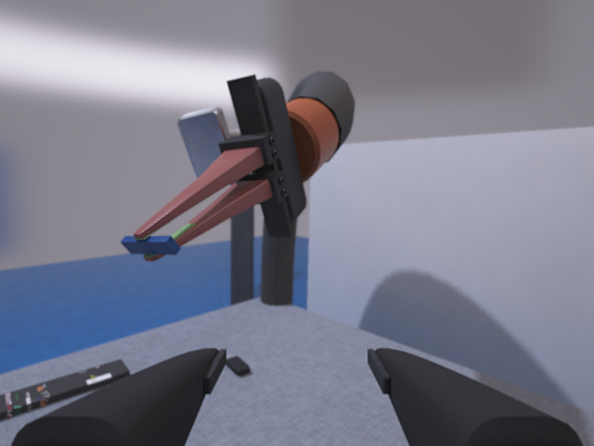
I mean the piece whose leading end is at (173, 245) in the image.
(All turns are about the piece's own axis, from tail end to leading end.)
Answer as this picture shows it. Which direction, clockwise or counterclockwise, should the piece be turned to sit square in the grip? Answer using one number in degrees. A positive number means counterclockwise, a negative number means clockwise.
-17

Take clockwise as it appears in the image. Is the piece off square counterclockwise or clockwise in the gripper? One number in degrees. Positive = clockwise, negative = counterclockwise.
-17

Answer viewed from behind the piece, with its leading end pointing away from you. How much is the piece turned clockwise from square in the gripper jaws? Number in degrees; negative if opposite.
17
